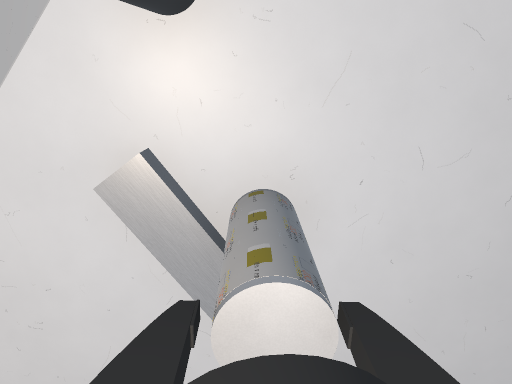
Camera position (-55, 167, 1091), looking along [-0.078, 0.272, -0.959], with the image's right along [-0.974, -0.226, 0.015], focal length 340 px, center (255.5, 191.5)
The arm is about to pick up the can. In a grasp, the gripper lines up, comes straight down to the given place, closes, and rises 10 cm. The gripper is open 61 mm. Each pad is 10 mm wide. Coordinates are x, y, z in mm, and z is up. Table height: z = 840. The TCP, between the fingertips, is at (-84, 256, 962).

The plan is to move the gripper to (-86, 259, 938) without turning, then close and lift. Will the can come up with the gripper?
Yes

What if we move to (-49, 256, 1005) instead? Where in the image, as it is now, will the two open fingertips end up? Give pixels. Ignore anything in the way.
(71, 373) and (266, 374)

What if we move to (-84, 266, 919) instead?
(207, 277) and (314, 279)

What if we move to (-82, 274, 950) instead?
(192, 325) and (316, 326)

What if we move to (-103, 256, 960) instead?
(242, 314) and (376, 315)

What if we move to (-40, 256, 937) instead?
(122, 262) and (243, 263)
